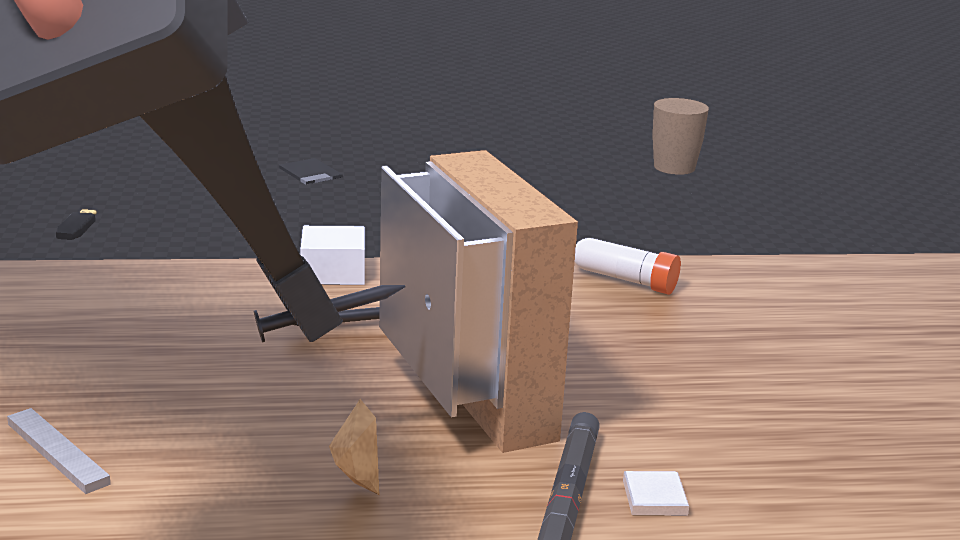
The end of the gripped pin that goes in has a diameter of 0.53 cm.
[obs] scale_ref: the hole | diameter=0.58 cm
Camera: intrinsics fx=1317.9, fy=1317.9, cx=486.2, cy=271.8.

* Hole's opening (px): [427, 301]
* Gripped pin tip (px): [405, 286]
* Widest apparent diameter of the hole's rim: 15 px
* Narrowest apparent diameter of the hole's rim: 5 px
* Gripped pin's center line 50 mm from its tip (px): [271, 323]
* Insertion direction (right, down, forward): [0.91, -0.13, 0.39]
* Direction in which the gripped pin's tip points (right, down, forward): [0.94, -0.26, 0.22]
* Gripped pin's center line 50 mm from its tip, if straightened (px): [271, 305]
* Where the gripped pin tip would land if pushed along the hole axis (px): [430, 282]
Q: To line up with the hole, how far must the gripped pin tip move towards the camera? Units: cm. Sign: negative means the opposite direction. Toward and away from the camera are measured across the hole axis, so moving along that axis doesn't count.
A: -0.5
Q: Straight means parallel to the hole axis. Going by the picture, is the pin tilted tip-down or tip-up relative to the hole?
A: tip-up
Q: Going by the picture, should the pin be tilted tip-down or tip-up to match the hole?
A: tip-down
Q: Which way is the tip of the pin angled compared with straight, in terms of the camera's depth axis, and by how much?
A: Toward the camera, 10°
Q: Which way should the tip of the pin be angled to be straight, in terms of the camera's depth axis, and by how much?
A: Away from the camera, 10°
